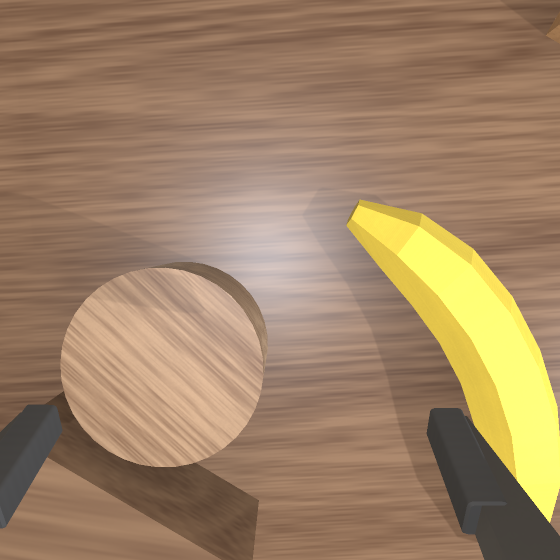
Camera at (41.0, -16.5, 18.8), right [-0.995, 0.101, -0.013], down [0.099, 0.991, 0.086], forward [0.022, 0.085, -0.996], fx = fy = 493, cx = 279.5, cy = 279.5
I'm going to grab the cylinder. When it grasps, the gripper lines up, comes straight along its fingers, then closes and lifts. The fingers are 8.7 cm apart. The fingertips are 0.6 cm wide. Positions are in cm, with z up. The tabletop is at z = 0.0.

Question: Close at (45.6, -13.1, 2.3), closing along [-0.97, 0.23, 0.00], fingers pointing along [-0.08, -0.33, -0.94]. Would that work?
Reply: Yes.
